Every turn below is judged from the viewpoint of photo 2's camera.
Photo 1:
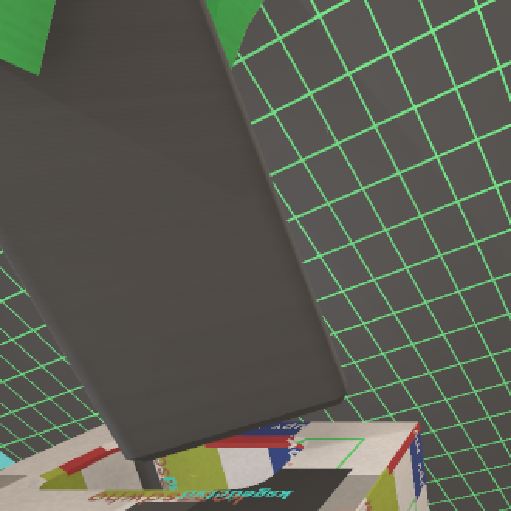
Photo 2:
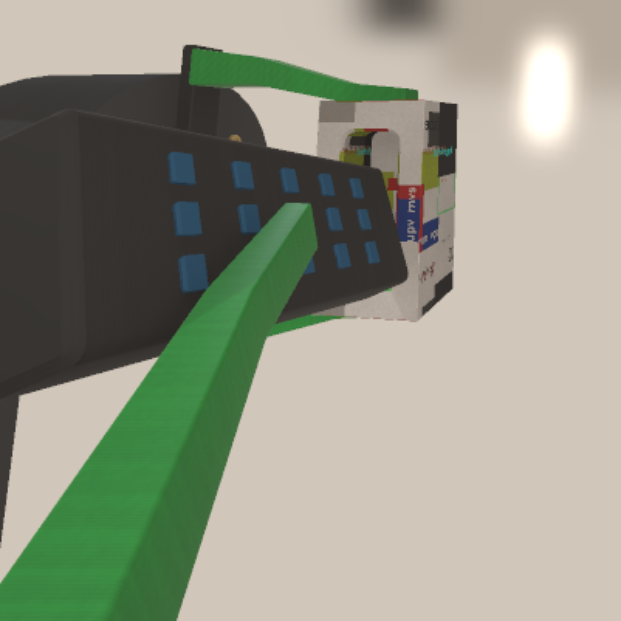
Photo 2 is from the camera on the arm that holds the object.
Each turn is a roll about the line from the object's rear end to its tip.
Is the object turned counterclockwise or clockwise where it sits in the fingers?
Counterclockwise
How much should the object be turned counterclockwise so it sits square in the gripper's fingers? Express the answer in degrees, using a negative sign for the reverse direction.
-23
